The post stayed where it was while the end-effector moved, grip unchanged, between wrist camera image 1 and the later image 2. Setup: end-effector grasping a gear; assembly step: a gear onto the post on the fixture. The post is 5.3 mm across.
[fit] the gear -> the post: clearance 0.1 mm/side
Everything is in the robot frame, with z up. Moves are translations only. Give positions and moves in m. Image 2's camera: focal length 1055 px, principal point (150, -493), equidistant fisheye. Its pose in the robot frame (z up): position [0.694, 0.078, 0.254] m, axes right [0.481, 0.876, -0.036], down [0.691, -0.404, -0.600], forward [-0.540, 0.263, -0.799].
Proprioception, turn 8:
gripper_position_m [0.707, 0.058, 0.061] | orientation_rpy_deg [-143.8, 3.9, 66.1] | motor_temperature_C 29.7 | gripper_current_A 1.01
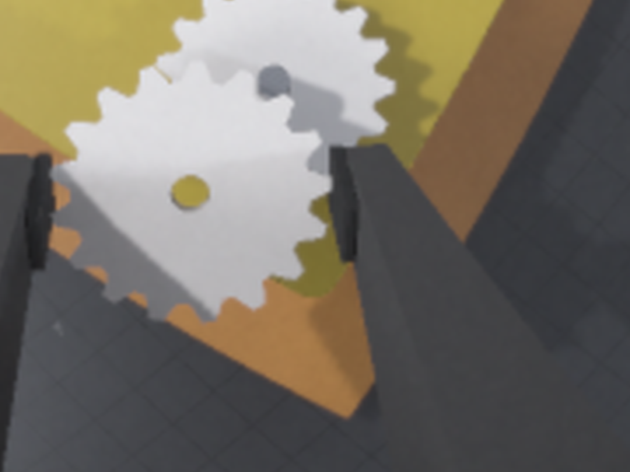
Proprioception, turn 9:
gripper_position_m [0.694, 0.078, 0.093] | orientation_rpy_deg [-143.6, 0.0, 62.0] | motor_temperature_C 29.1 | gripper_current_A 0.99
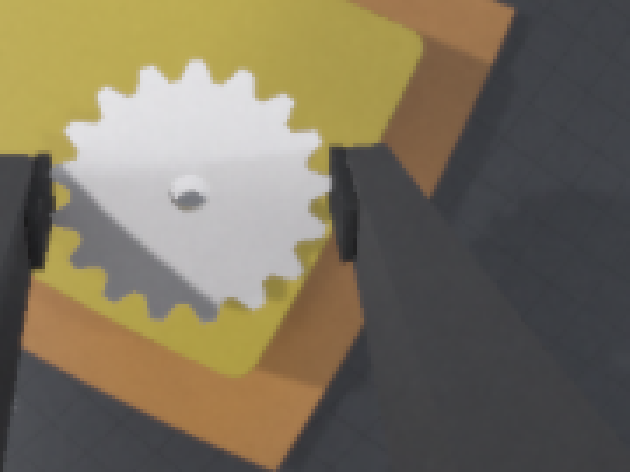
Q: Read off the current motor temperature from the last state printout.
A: 29.1 C

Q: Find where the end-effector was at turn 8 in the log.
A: [0.707, 0.058, 0.061]

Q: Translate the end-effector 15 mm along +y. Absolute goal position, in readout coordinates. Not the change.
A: [0.694, 0.093, 0.093]
